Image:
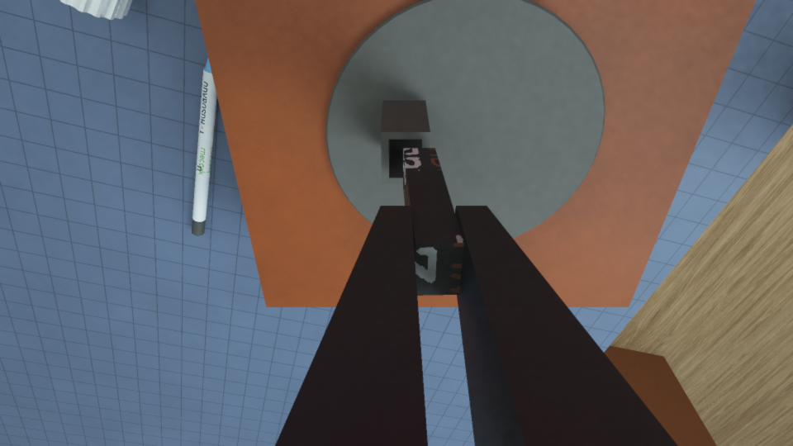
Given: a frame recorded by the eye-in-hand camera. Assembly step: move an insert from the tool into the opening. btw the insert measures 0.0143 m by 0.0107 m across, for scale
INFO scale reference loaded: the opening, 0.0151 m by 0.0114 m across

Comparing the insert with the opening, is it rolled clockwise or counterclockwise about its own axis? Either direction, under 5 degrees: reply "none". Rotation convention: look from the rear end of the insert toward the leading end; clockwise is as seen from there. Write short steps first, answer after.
Across its leading end, its midline runs from (403, 168) to (434, 167)
Matched to the opening, that would run from (403, 168) to (434, 167)
So it's rolled about 0°
=> none
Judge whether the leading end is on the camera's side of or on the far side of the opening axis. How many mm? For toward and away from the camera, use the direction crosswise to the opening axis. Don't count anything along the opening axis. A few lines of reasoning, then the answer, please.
Leading end at (418, 167), opening at (405, 159)
Gap along the axis ≈ 5.3 mm
Pushed straight in, it lands at (418, 160)
Its miss has a component of 2.5 px away from the camera
Scale that way ≈ 2.55 px/mm
Offset = 2.5 / 2.55 = 1.0 mm
=> far side, 1.0 mm
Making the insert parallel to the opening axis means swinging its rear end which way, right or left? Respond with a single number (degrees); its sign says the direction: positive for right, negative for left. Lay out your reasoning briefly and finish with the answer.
Leading end at (418, 167)
50 mm back along its center line: (433, 246)
If it were straight, that would be at (426, 262)
The difference has a component of 7.6 px right
At about 4.04 px/mm, that's 7.6 / 4.04 = 1.9 mm
Its rear end leans asin(1.9 / 50) = 2° that way, so its leading end points left
=> -2
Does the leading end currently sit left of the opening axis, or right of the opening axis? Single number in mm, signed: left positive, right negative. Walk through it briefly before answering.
Leading end at (418, 167), opening at (405, 159)
Gap along the axis ≈ 5.3 mm
Pushed straight in, it lands at (418, 160)
Its miss has a component of 12.8 px right
Scale that way ≈ 2.85 px/mm
Offset = 12.8 / 2.85 = 4.5 mm
=> -4.5
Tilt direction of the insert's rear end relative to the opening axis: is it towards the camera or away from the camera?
towards
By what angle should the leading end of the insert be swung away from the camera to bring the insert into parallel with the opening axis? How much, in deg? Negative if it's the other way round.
-6
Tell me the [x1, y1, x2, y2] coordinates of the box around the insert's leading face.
[403, 147, 435, 187]
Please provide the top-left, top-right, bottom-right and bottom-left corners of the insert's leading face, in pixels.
(403, 148), (435, 147), (433, 186), (403, 187)
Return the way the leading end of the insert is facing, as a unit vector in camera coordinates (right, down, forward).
[-0.03, -0.48, 0.88]
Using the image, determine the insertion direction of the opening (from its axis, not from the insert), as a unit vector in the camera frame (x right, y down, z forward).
[0.00, -0.57, 0.82]
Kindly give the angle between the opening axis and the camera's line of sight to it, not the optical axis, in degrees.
27 degrees
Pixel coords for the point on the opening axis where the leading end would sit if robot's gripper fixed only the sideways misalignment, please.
(405, 166)
